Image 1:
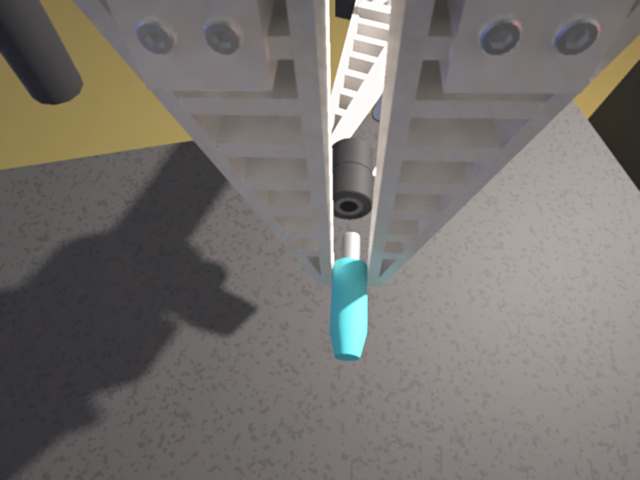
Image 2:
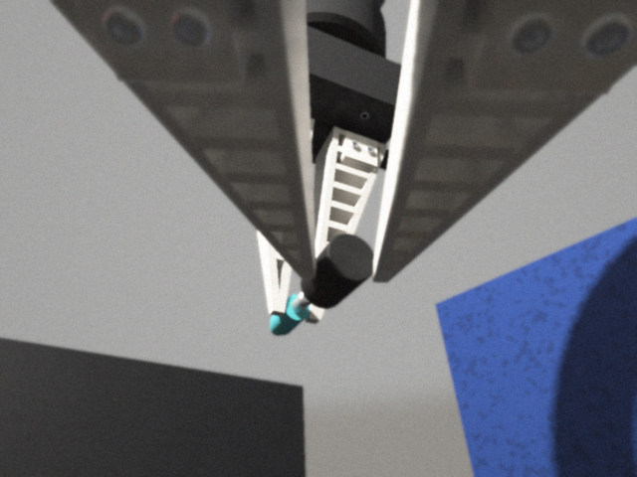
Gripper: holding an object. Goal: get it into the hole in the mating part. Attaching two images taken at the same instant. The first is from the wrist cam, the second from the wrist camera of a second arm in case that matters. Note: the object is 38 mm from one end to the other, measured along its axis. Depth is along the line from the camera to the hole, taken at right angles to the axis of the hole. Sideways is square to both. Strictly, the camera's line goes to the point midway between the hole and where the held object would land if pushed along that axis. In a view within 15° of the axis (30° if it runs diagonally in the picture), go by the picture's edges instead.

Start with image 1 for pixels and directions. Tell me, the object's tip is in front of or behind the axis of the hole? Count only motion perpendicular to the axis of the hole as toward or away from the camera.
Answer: In front
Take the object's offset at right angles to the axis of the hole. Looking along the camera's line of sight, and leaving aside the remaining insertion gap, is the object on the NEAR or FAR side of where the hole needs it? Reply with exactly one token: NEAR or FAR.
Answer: NEAR
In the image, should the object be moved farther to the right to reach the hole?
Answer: No
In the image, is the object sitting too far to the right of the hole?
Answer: Yes
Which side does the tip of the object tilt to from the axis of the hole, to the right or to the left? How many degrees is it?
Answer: 0°
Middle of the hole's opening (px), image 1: (348, 206)
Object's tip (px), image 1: (351, 235)
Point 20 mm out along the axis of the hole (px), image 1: (346, 259)
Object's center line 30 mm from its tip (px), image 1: (348, 327)
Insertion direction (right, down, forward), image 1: [0.07, -0.84, 0.53]
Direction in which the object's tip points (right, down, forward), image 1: [0.07, -0.84, 0.53]
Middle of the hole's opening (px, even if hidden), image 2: (322, 287)
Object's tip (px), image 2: (307, 296)
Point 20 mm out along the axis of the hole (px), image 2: (302, 307)
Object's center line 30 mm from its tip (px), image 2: (283, 322)
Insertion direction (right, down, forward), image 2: [0.36, -0.47, -0.81]
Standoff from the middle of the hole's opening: 11.6 mm
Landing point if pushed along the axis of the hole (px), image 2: (319, 284)
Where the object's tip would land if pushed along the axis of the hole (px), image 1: (352, 205)
